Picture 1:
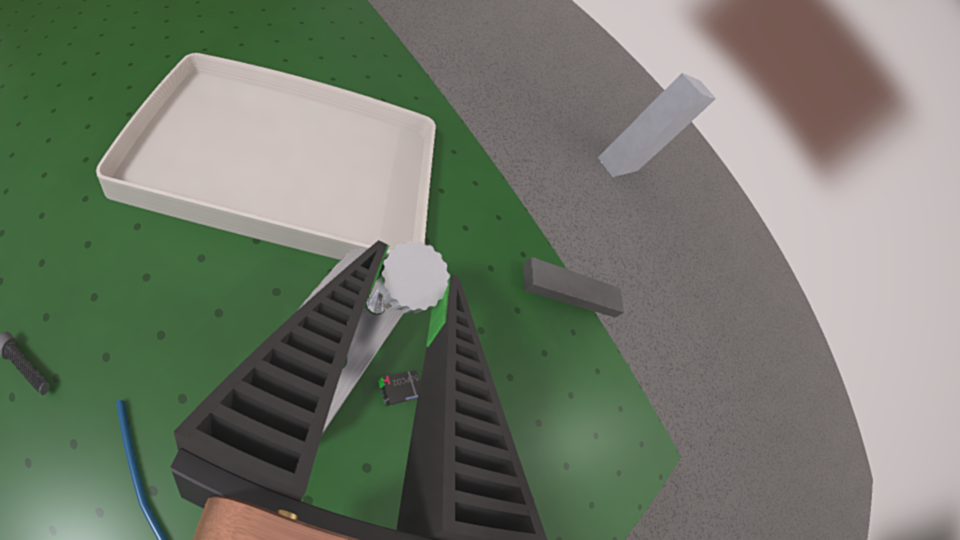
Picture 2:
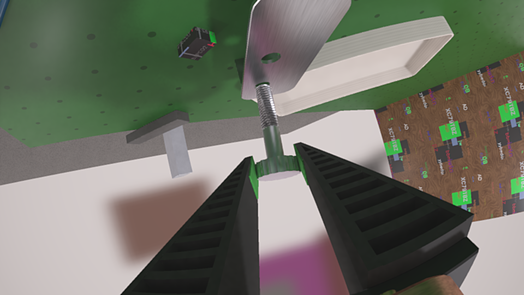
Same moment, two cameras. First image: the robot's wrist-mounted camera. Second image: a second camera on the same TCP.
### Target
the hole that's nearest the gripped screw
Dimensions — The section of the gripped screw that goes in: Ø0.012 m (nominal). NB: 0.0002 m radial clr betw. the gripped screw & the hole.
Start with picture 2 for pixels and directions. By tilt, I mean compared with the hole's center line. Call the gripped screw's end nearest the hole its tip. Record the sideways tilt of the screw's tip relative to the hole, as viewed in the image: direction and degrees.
Right, 4.9°
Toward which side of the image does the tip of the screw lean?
Right
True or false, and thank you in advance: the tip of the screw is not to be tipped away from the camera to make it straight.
True
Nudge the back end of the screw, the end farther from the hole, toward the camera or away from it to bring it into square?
Away from it
